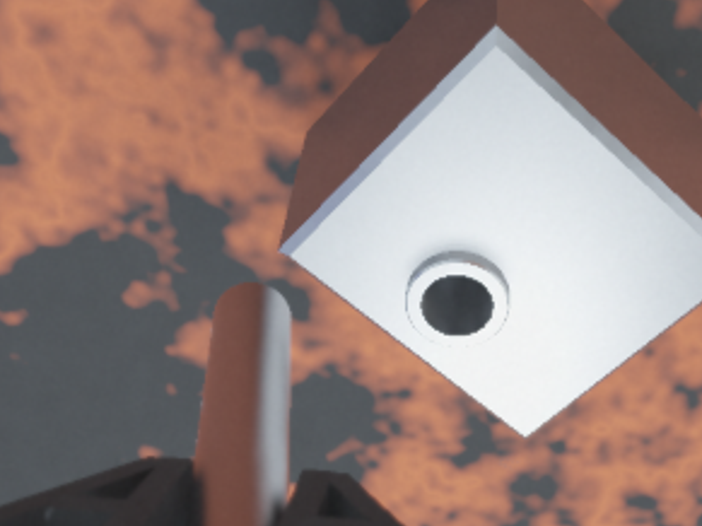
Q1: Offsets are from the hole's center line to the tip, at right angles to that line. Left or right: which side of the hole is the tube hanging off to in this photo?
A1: left

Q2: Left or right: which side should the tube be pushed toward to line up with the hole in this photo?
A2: right

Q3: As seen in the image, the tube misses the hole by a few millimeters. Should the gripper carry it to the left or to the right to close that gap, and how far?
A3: To the right, 29.1 mm

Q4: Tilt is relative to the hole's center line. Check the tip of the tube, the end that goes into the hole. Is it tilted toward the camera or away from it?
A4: Away from it

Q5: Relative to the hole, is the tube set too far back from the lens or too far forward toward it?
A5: Too far forward toward the lens, 13.6 mm.

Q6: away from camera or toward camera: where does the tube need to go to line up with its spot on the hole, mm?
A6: away from camera, 13.6 mm

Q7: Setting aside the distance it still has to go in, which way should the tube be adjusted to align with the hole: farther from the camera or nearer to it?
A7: Farther

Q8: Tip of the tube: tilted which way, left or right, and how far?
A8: 6° to the left

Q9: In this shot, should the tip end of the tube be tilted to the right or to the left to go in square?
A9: It should be tilted to the right.
